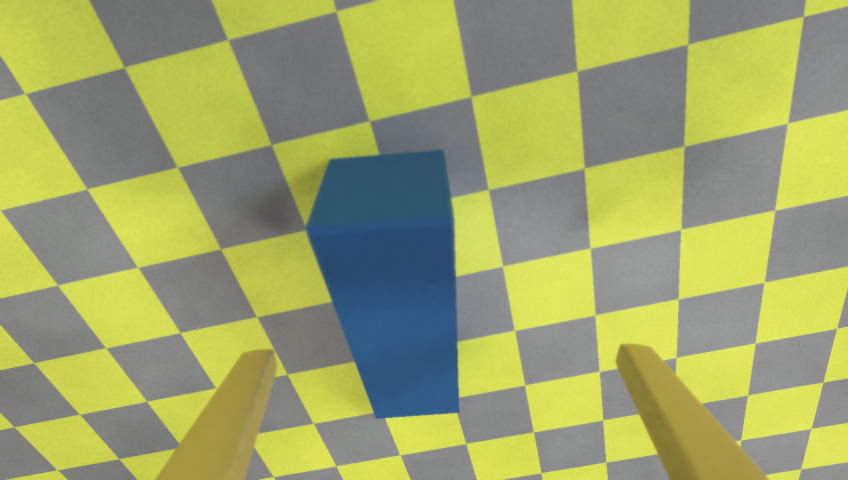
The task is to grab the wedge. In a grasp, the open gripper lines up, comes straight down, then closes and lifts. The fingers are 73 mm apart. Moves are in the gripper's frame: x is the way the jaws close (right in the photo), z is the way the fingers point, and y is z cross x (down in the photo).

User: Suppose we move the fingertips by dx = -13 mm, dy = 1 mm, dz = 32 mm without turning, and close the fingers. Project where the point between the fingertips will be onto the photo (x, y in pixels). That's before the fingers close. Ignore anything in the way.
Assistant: (391, 272)

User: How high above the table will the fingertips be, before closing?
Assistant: 8 mm

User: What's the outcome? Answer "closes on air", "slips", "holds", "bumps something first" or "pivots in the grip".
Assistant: holds
